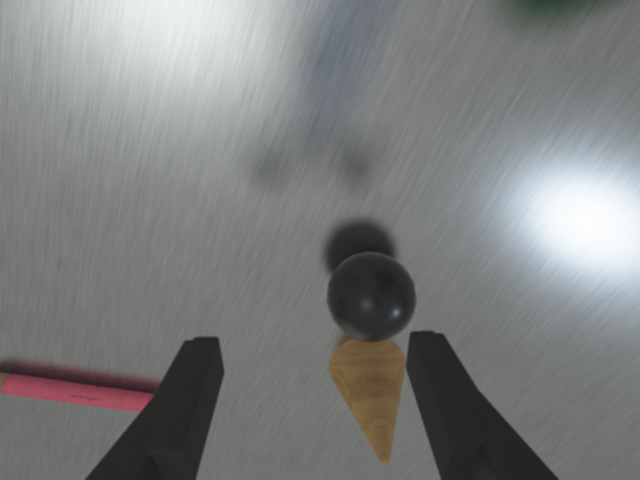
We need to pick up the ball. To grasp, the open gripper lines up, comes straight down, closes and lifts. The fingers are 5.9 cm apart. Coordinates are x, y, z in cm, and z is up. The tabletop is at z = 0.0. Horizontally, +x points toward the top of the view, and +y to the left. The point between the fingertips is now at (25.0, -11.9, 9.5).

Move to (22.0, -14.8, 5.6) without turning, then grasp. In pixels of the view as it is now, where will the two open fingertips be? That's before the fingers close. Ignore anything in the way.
(312, 342) and (442, 339)

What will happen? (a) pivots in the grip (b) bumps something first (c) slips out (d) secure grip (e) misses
e
